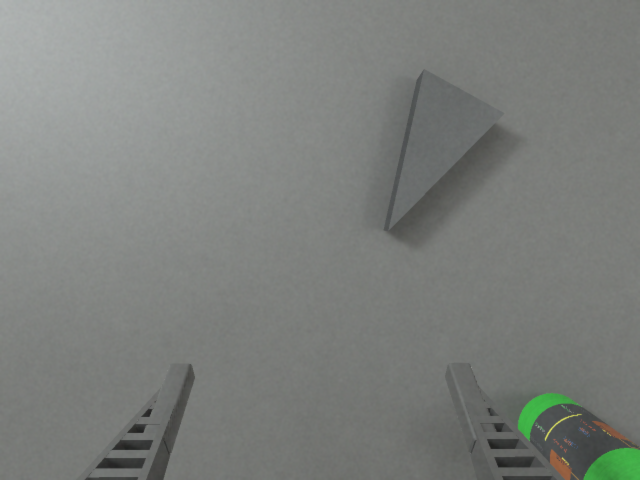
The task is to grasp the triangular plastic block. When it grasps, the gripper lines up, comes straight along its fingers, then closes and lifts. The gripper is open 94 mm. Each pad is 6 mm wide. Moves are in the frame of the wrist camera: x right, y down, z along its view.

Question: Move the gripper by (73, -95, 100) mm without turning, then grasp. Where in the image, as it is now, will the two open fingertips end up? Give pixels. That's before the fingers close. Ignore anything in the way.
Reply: (361, 165) and (512, 165)

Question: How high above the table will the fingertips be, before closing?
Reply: 8 mm

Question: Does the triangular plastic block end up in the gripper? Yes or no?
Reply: Yes

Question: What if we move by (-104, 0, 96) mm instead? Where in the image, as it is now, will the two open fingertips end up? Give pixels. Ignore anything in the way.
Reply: (72, 319) and (226, 319)

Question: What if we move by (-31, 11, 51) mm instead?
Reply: (163, 359) and (351, 359)

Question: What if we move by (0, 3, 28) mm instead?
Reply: (213, 357) and (426, 357)

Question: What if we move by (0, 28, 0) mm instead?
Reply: (193, 444) and (445, 443)

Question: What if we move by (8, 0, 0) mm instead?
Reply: (215, 370) and (467, 369)

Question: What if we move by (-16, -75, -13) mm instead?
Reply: (135, 161) and (411, 161)

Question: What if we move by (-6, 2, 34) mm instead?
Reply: (203, 350) and (408, 349)
